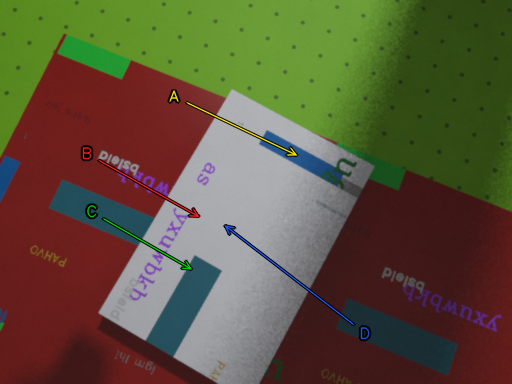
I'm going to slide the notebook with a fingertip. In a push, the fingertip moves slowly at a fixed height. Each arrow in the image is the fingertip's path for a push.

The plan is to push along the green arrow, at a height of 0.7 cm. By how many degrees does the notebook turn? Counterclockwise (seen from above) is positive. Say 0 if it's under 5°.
17
